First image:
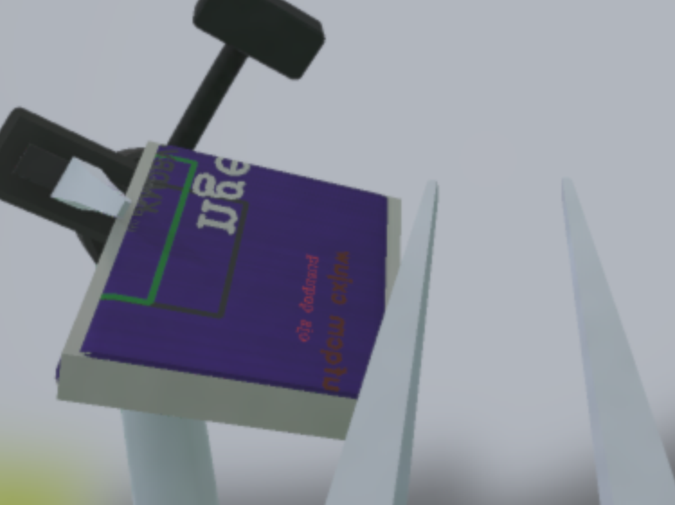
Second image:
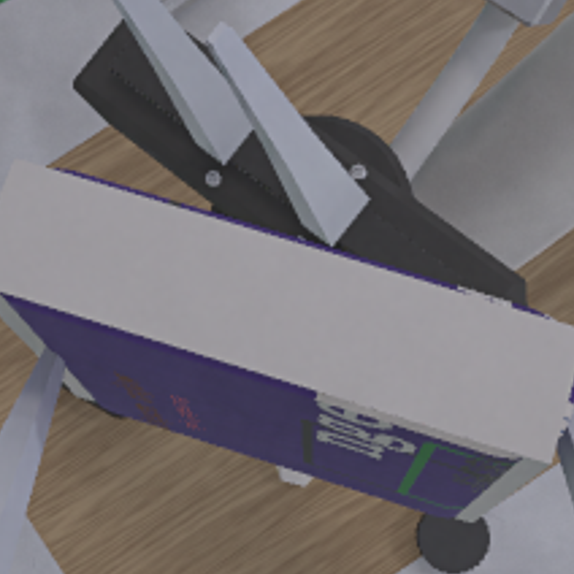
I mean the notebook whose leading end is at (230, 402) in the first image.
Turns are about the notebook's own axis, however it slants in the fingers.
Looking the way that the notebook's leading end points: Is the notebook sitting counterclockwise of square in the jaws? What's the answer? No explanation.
no

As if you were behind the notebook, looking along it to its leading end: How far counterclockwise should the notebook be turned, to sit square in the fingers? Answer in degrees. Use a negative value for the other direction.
19

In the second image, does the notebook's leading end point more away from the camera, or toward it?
away

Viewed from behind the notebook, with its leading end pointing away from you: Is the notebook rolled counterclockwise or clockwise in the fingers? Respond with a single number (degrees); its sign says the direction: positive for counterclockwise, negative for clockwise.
-19
